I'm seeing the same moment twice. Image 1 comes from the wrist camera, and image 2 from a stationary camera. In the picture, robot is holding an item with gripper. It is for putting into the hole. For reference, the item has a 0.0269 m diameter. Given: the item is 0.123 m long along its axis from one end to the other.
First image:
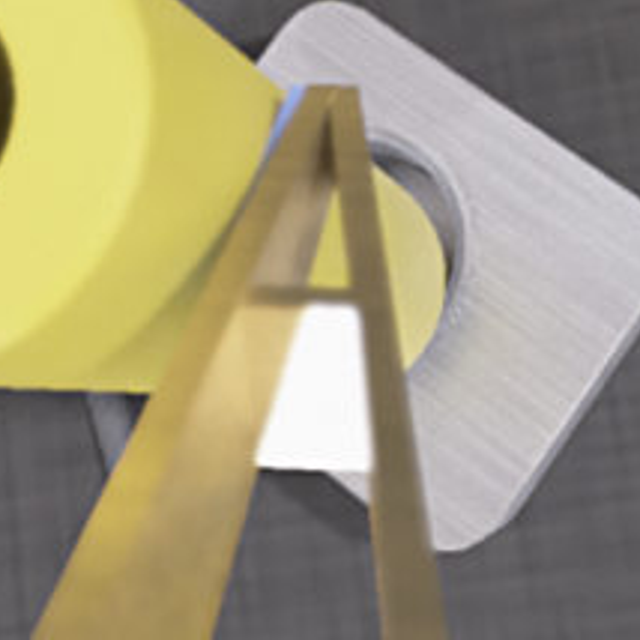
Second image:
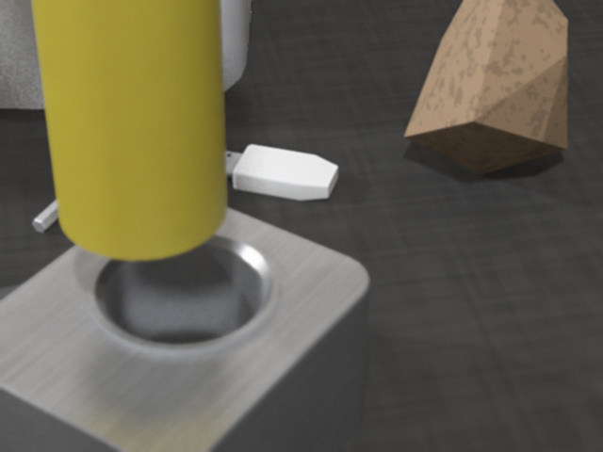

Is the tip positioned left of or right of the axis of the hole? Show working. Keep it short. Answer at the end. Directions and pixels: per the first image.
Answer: Tip at (330, 279), hole at (346, 242)
Gap along the axis ≈ 16.7 mm
Pushed straight in, it lands at (354, 288)
Its miss has a component of 7.0 px right
Scale that way ≈ 7.83 px/mm
Offset = 7.0 / 7.83 = 0.9 mm
Answer: Right

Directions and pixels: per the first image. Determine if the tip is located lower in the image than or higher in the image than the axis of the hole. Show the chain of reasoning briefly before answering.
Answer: Tip at (330, 279), hole at (346, 242)
Gap along the axis ≈ 16.7 mm
Pushed straight in, it lands at (354, 288)
Its miss has a component of 46.0 px down in the image
Scale that way ≈ 8.06 px/mm
Offset = 46.0 / 8.06 = 5.7 mm
Answer: Lower
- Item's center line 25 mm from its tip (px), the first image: (286, 262)
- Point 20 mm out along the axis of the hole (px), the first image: (317, 227)
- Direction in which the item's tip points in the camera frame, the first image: [0.19, 0.26, 0.95]
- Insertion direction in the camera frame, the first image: [0.19, 0.26, 0.95]
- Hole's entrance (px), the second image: (184, 285)
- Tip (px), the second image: (143, 208)
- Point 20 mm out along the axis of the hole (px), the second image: (178, 188)
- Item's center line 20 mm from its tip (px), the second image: (135, 101)
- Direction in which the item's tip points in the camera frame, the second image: [-0.01, 0.80, 0.60]
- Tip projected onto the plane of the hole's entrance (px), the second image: (149, 289)
